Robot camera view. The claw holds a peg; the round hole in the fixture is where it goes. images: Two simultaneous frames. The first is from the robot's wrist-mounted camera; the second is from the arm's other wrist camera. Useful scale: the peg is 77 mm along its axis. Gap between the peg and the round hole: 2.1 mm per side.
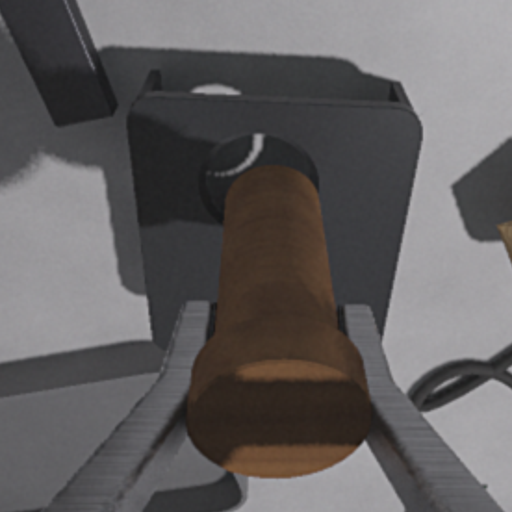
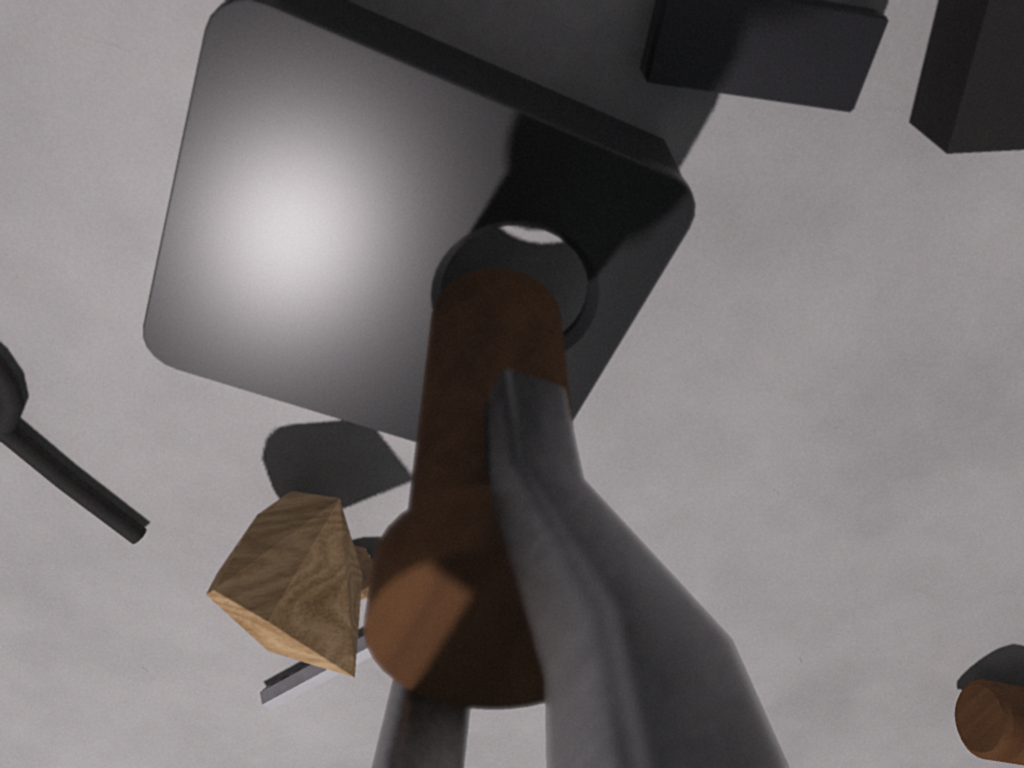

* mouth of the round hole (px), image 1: [259, 186]
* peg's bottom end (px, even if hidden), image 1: [272, 202]
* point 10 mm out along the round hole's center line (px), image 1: [258, 205]
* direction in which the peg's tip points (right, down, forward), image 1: [-0.05, -0.60, 0.80]
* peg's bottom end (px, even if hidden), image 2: [496, 319]
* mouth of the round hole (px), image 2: [515, 298]
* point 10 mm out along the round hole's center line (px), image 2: [516, 323]
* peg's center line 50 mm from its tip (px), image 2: [495, 492]
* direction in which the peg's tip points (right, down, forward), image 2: [-0.01, -0.61, 0.80]
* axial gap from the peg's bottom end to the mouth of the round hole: 4.3 mm
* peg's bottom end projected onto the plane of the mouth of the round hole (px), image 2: [496, 309]
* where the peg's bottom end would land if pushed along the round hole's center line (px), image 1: [272, 195]
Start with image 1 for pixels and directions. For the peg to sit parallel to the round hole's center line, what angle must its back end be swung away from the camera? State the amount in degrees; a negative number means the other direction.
0
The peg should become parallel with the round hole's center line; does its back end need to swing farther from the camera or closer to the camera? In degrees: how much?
0 degrees
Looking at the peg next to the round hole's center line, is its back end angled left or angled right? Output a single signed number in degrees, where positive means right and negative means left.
1
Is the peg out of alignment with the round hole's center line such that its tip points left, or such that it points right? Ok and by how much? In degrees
left, 1 degree
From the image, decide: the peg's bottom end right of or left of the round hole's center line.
right
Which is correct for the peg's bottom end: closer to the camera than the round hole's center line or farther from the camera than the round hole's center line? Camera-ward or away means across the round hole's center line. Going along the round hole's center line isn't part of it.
farther
